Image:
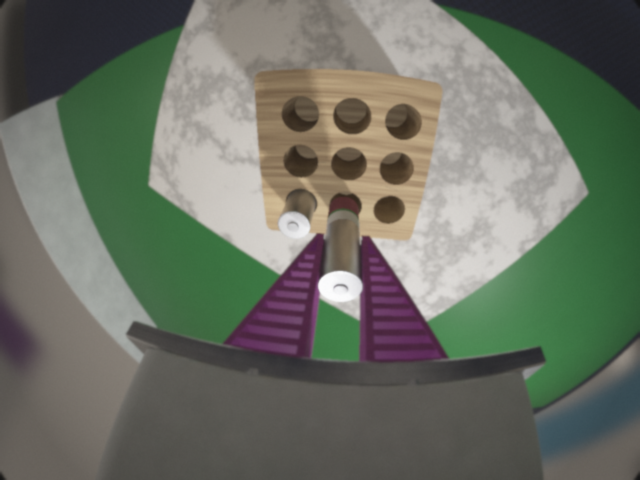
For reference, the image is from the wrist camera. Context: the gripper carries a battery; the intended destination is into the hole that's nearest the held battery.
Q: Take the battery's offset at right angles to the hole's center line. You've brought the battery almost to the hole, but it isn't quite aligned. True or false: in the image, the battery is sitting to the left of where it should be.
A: True

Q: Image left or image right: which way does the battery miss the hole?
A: Image left
